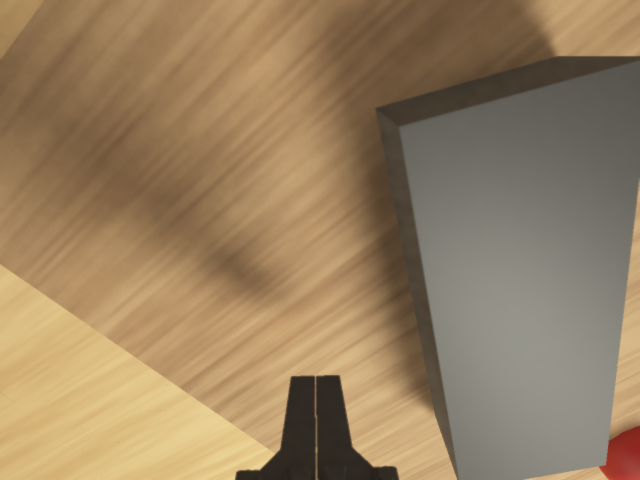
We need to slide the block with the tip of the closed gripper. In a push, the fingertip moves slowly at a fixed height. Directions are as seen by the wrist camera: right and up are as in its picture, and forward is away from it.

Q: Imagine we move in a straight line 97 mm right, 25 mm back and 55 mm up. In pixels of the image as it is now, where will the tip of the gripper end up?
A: (609, 247)

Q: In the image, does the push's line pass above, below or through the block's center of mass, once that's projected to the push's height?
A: Above it

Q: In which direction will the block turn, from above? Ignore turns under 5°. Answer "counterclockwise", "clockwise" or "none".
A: clockwise

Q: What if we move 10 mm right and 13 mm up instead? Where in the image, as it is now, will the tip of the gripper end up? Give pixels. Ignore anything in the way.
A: (340, 353)

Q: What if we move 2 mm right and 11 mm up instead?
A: (319, 358)

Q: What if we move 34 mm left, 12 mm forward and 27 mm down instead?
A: (236, 438)

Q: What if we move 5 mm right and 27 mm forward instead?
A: (326, 363)

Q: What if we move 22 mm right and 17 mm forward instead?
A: (366, 370)
